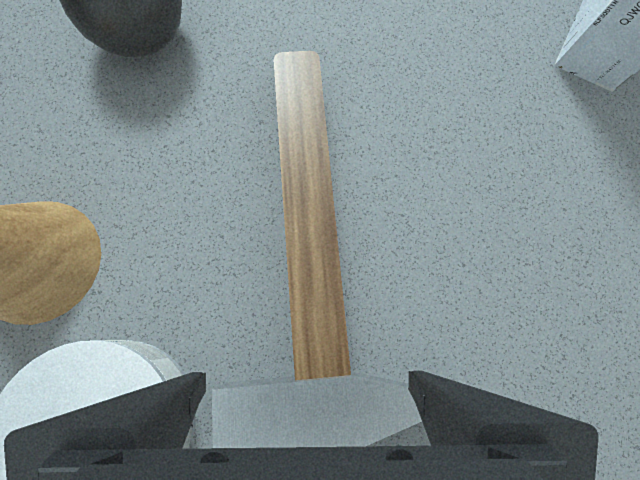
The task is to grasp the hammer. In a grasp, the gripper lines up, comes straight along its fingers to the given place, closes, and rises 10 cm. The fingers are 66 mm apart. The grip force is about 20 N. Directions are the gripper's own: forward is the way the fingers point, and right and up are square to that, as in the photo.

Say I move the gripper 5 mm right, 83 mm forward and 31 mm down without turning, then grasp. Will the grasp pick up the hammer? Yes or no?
No

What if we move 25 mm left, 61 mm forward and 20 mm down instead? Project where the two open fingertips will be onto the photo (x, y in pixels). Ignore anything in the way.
[187, 364] and [324, 363]
